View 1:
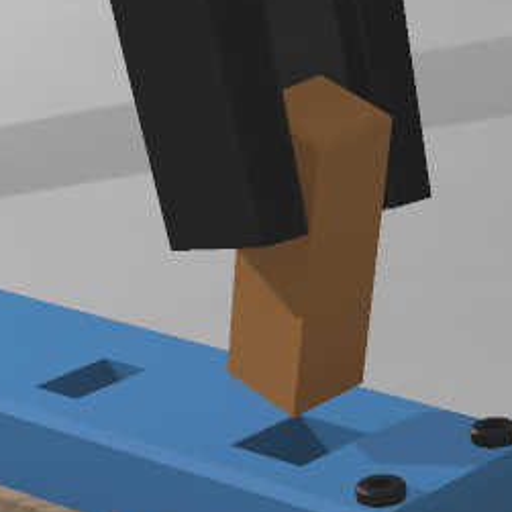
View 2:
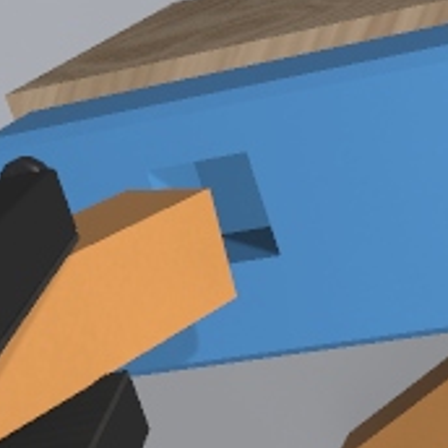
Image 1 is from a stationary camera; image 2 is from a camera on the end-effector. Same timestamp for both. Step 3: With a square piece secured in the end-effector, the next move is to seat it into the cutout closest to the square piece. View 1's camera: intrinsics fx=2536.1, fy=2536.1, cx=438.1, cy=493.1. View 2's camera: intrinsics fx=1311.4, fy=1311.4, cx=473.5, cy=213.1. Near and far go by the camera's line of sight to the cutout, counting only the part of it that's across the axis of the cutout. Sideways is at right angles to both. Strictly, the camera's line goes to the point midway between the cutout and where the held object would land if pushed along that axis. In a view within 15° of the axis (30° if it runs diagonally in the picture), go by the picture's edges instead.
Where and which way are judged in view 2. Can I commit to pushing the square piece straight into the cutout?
No. Swing the square piece's back end 12° toward the bottom of the picture and 12° nearer to the camera, pivoting on its tip. Turn it 3° anticlockwise, as seen from its back end. Then push it straight in.
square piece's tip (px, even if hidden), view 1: x=294, y=381
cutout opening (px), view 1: x=299, y=439
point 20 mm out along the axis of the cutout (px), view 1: x=286, y=292
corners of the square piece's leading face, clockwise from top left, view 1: x=233, y=376, x=296, y=346, x=355, y=386, x=293, y=418
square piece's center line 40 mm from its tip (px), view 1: x=320, y=107
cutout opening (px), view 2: x=213, y=213
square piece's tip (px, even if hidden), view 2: x=184, y=241
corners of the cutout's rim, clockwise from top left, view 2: x=146, y=170, x=246, y=151, x=280, y=255, x=182, y=271
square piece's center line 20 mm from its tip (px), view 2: x=44, y=314
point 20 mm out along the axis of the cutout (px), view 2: x=134, y=288
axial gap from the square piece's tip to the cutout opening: 8.0 mm
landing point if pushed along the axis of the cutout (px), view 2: x=213, y=213
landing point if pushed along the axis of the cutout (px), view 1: x=299, y=439

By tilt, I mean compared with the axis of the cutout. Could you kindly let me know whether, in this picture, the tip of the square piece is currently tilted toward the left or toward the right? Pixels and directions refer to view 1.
The tip is tilted toward the left.

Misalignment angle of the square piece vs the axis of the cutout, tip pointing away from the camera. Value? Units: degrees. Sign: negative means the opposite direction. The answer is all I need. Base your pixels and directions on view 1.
15

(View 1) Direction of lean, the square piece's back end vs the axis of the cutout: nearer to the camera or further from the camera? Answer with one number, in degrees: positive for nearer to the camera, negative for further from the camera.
15
